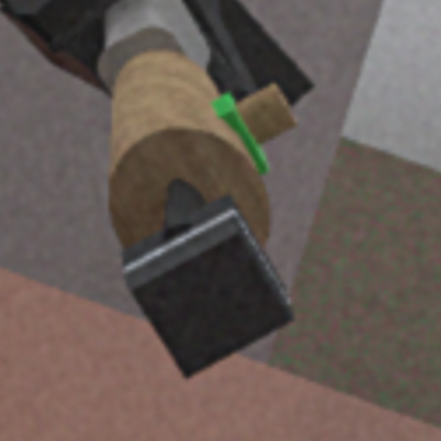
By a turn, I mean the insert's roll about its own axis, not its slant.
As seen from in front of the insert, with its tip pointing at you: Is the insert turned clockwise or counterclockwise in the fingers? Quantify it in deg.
clockwise, 11.0°
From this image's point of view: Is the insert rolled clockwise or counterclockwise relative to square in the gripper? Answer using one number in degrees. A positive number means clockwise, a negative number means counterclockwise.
11.0
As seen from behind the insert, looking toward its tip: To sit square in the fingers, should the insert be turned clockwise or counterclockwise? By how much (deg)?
clockwise, 11.0°
